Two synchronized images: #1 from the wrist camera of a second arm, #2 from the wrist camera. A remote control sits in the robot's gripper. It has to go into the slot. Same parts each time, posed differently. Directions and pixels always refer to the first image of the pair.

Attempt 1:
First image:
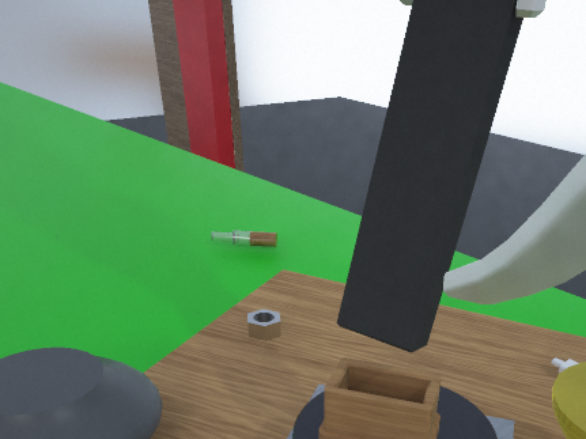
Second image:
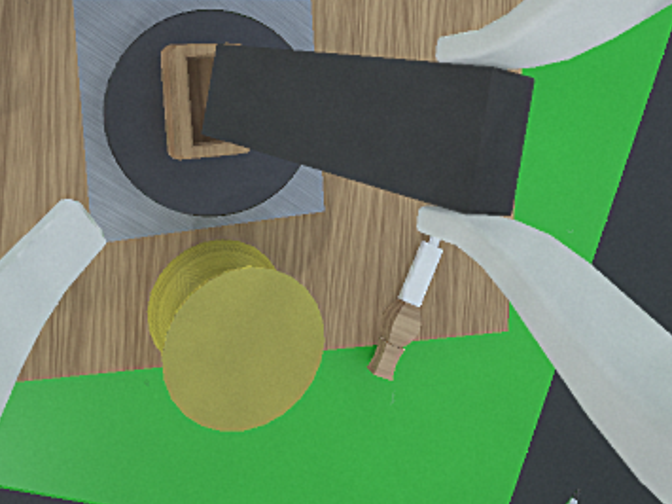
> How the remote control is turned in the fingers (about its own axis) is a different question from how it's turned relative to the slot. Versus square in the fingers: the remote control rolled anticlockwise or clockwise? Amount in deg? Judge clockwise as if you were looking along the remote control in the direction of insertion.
0°

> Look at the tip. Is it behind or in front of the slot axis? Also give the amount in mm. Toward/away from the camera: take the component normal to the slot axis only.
Behind, 2.0 mm

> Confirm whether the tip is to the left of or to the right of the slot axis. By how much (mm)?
Left, 2.4 mm

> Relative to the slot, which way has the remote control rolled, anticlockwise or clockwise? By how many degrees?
Clockwise, 12°
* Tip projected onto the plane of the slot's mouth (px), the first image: (378, 379)

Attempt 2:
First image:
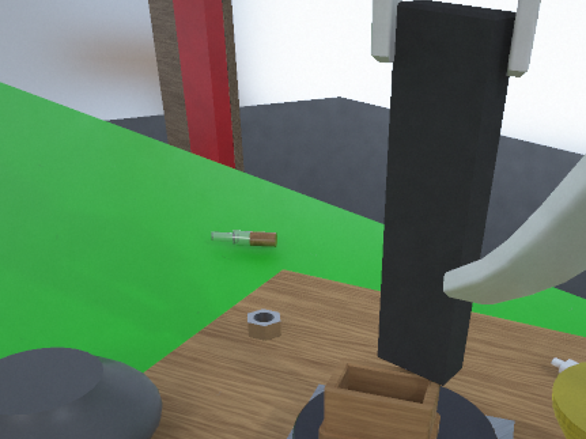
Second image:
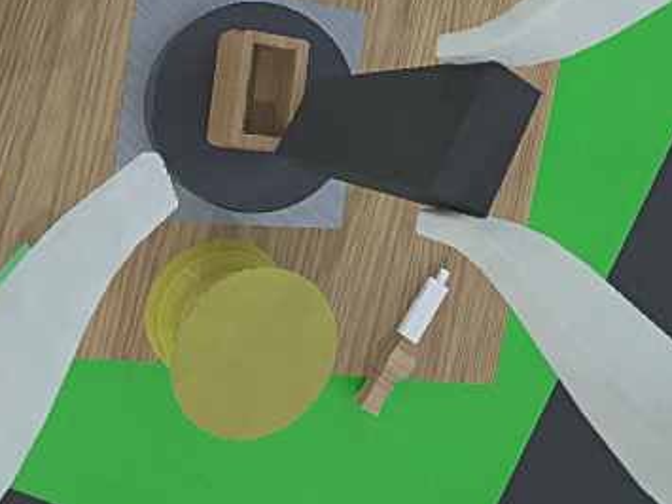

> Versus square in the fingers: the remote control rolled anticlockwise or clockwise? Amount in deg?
Clockwise, 22°

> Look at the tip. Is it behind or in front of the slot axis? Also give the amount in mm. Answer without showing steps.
Behind, 14.6 mm

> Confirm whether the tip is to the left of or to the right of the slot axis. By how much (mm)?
Right, 13.4 mm

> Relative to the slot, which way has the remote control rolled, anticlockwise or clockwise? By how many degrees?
Clockwise, 22°
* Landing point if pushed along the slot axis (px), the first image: (419, 366)

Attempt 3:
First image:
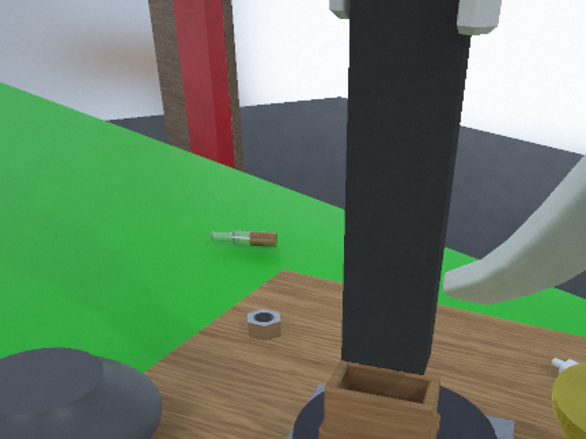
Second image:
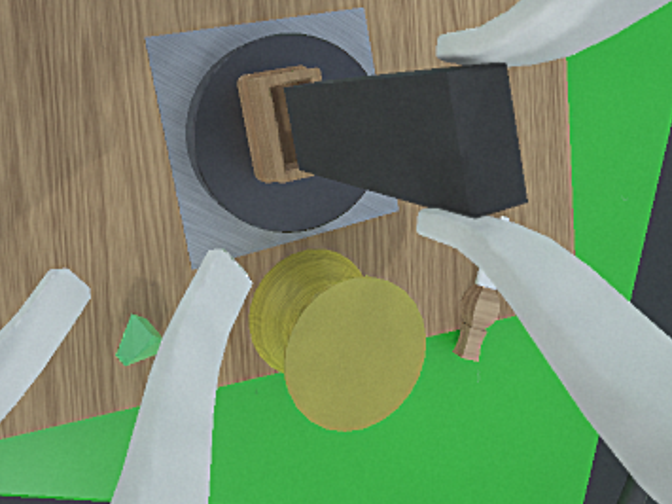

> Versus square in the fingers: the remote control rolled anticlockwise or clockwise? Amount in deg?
Anticlockwise, 18°

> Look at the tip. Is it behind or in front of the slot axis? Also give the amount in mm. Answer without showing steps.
Behind, 0.7 mm

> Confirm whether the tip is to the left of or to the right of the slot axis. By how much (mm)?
Right, 0.1 mm

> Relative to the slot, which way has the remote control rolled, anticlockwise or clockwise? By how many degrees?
0°
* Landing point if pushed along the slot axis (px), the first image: (384, 381)

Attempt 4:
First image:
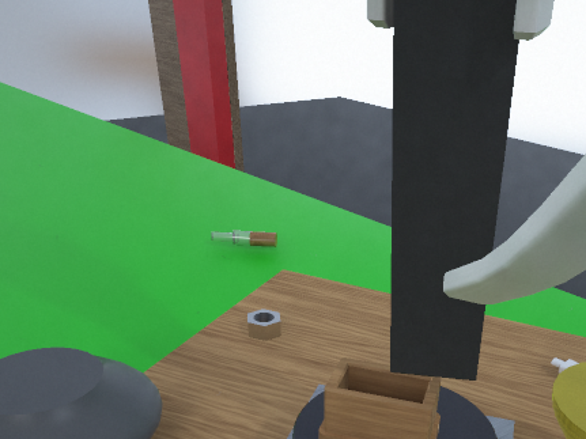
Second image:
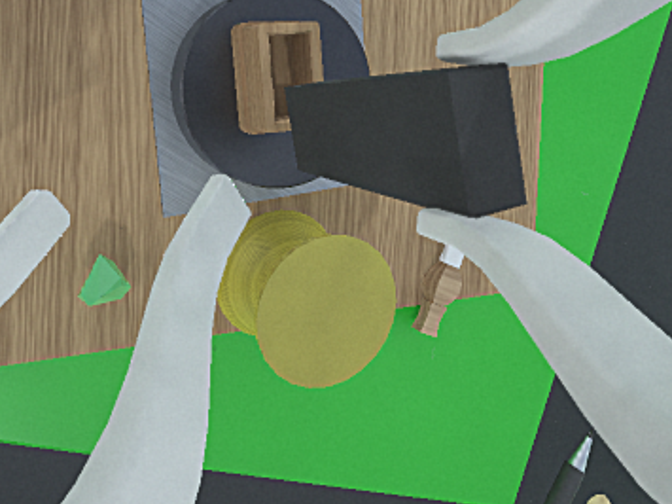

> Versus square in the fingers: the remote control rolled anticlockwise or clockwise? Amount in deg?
Anticlockwise, 17°

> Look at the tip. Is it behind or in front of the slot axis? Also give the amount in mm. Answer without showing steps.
In front, 2.3 mm

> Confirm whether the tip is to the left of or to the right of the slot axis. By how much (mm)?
Right, 18.8 mm

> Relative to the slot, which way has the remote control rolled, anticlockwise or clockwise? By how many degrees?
Anticlockwise, 4°
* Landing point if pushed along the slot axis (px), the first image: (431, 390)

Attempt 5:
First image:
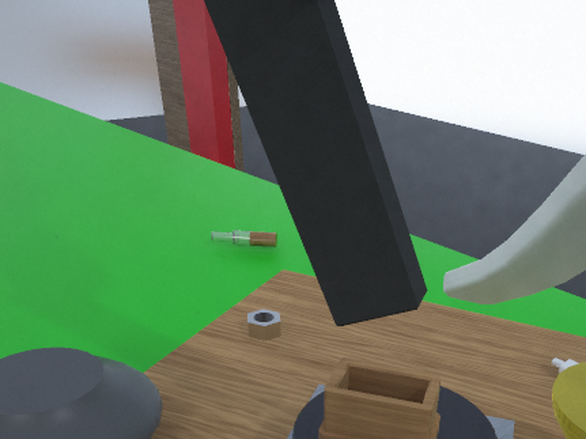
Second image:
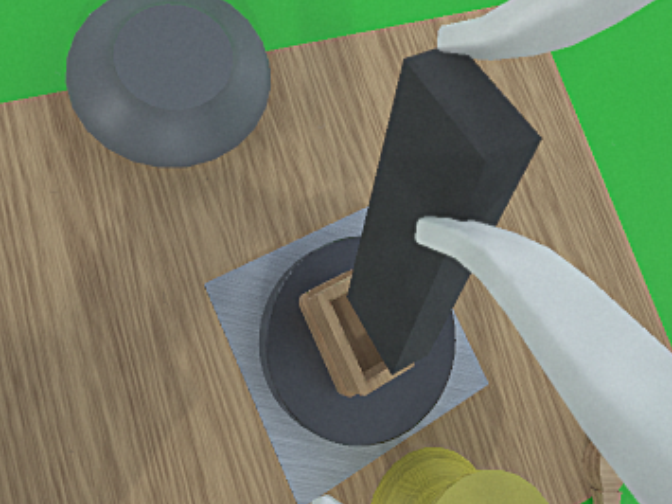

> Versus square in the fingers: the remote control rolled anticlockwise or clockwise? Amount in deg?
Anticlockwise, 32°

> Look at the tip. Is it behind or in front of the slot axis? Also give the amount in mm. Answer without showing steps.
In front, 1.6 mm

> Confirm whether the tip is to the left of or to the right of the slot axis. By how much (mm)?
Left, 2.6 mm

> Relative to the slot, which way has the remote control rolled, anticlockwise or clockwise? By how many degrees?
Clockwise, 2°
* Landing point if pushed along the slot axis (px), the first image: (377, 384)
